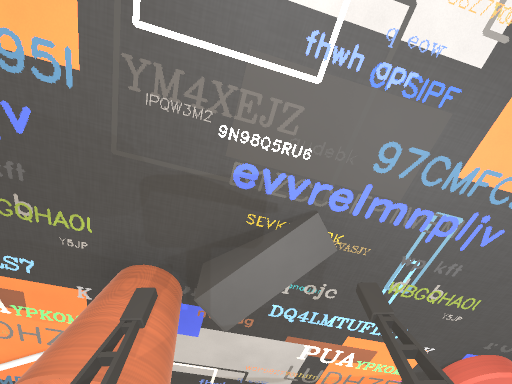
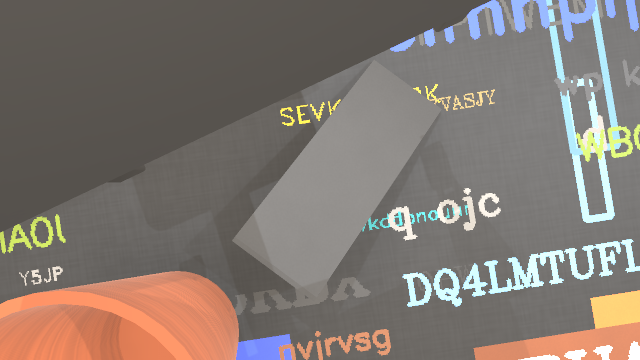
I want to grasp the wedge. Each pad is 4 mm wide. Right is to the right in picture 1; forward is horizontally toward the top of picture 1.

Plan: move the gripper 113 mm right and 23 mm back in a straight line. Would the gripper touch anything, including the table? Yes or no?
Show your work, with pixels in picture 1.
Path of the gripper's tip: [256, 289] to [454, 316]
Height above the table: 62 mm to 62 mm
Nothing is in the way.
Answer: No
